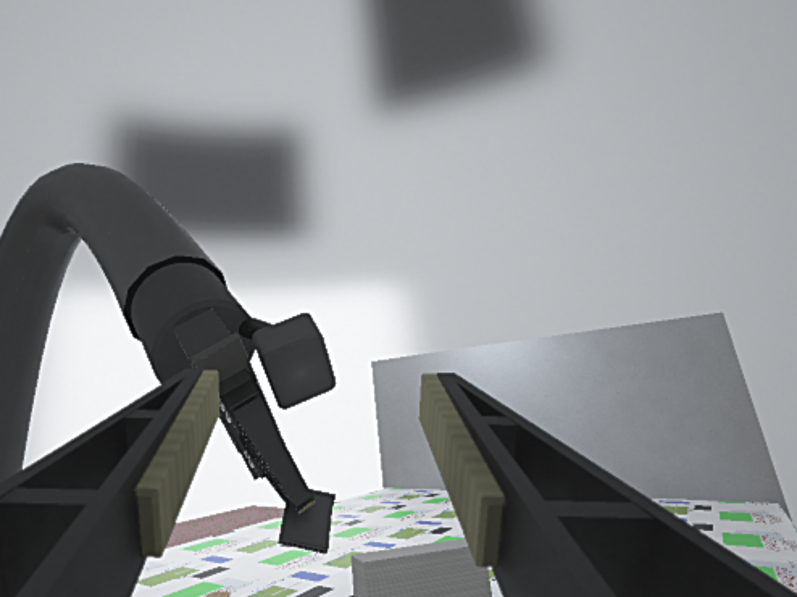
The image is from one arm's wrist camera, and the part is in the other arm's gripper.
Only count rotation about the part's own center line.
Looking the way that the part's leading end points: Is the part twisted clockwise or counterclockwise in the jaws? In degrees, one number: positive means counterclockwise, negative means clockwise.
+22.6
